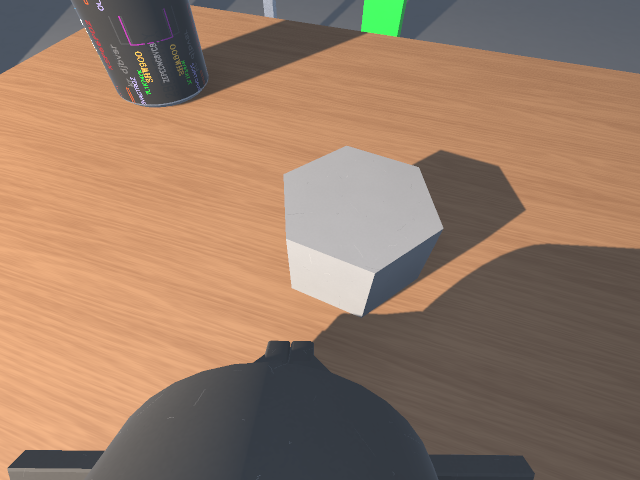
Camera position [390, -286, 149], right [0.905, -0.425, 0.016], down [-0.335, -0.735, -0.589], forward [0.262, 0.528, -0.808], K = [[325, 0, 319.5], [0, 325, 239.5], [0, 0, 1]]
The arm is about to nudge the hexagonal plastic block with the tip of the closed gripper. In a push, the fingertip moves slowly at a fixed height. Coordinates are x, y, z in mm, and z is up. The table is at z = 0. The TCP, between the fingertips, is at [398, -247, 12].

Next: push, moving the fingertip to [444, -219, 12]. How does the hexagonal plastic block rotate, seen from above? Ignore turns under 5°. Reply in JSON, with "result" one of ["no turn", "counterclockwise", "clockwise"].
{"result": "counterclockwise"}

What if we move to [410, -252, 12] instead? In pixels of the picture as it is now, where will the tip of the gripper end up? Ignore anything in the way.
[324, 358]

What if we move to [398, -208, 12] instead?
[260, 284]

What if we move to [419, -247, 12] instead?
[338, 338]

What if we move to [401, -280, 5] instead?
[333, 442]
